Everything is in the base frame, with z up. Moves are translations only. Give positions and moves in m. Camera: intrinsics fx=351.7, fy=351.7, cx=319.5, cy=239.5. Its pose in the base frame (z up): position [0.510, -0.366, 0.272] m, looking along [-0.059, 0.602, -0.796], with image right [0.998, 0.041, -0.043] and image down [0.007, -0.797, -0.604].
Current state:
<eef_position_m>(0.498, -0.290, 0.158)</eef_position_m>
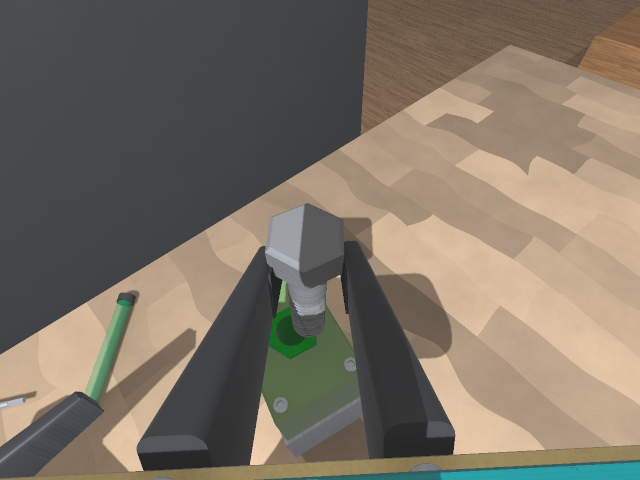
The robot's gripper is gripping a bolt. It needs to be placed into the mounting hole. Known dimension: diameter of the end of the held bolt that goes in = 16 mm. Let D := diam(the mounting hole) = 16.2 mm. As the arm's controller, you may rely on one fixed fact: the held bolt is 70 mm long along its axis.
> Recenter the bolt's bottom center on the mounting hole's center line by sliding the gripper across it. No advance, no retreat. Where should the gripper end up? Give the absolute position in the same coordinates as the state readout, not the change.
(0.489, -0.291, 0.158)

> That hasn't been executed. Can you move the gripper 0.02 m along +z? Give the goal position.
(0.498, -0.290, 0.178)
